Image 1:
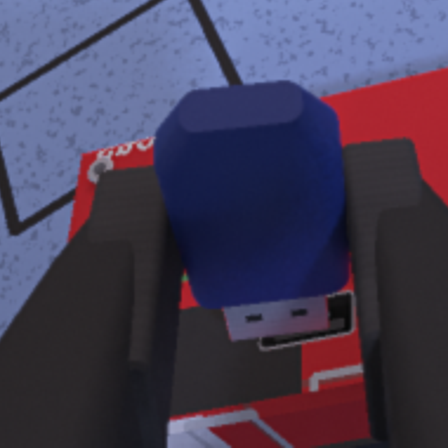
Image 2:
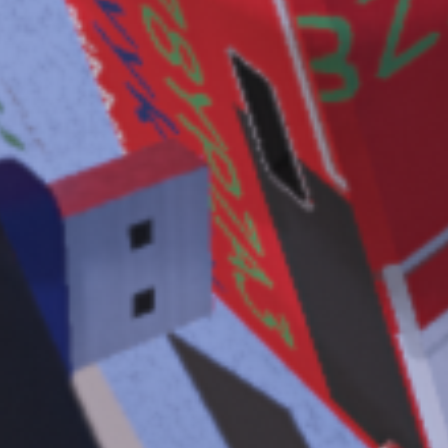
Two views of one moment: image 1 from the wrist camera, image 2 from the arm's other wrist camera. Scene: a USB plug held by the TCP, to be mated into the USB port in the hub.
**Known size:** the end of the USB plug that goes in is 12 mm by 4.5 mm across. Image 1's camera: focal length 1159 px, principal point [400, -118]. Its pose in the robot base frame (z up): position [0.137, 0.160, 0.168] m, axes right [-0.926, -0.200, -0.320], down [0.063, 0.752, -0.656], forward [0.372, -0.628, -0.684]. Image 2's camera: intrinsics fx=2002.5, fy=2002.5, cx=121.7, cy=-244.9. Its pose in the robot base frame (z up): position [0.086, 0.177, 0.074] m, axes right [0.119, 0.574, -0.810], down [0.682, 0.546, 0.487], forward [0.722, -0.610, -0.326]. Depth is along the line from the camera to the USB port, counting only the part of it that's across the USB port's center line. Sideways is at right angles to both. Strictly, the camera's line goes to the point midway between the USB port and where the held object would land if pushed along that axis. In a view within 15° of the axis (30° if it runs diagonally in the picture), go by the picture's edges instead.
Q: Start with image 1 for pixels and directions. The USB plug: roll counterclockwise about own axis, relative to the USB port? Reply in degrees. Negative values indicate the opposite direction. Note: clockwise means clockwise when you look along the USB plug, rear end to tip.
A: 4
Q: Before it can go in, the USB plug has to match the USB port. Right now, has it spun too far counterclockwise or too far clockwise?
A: counterclockwise
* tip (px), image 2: [194, 225]
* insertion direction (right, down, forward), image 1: [0.32, 0.66, 0.68]
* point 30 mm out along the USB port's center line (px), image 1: [206, 214]
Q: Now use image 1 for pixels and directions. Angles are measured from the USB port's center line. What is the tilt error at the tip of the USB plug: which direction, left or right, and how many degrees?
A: Left, 14°
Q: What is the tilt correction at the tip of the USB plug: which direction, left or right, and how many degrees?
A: Right, 14°
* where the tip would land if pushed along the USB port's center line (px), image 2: [297, 152]
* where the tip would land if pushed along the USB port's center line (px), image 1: [306, 345]
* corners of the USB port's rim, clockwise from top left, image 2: [228, 47], [271, 83], [311, 209], [268, 172]
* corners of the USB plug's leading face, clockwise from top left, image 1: [229, 305], [326, 294], [329, 329], [230, 341]
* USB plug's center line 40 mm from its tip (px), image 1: [247, 142]
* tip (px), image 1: [279, 317]
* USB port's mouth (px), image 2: [270, 129]
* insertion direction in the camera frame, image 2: [0.81, -0.49, 0.33]
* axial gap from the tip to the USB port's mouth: 9.0 mm
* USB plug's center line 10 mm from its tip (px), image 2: [68, 274]
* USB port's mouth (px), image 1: [306, 320]
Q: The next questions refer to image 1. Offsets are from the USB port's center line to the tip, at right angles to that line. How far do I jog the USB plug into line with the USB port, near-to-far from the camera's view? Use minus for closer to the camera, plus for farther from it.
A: +2.5 mm
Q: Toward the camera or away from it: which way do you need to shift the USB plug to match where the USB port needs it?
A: Away
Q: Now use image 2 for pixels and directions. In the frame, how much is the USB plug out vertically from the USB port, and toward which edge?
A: 2.4 mm, toward the bottom edge
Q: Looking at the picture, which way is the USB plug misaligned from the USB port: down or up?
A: Down
